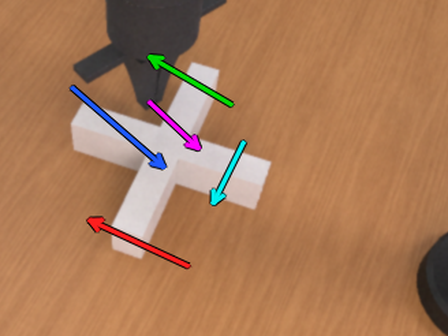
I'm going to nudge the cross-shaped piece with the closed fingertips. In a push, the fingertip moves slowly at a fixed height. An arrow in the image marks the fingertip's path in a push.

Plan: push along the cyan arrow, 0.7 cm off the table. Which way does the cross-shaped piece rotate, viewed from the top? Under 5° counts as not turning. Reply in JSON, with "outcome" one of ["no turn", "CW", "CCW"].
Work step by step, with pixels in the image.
The push goes from (243, 142) to (213, 202).
In the image, it goes mostly down.
The center of mass is at (168, 155). Projected to the push's height, it's at (167, 162).
The push's line passes right of the center of mass.
Pushing down, right of the center of mass, turns it clockwise.
Answer: {"outcome": "CW"}
